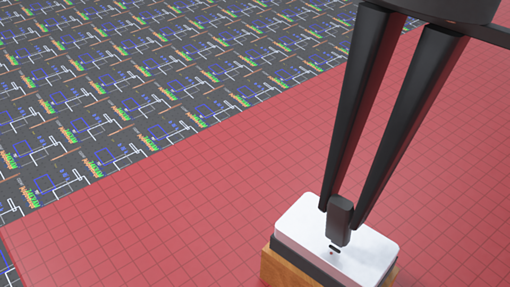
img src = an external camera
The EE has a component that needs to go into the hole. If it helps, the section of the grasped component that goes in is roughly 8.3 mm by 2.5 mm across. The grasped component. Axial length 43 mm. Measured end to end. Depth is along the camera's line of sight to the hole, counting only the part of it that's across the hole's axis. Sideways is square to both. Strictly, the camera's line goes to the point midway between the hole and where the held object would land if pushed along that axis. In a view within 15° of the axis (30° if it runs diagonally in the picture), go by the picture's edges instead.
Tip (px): [336, 243]
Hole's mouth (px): [334, 248]
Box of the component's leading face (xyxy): [330, 239, 342, 248]
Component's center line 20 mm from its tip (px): [338, 225]
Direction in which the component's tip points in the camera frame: [0.07, 0.71, 0.70]
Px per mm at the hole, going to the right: 1.6
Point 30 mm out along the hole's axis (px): [342, 219]
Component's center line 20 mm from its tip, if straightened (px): [342, 224]
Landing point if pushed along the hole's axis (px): [335, 247]
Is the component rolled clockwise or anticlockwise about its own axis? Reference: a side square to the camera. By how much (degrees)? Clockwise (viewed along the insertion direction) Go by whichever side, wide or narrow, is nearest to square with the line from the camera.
26° clockwise
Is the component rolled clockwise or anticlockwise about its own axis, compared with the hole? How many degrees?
1° anticlockwise
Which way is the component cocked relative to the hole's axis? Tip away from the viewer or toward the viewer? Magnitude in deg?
4° away
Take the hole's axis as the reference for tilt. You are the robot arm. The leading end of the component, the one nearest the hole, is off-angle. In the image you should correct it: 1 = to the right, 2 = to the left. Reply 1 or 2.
2
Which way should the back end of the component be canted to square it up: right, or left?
It should be canted right.
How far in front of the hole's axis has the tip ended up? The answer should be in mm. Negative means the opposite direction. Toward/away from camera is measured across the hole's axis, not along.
-0.9
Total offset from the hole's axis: 1.0 mm
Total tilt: 6°
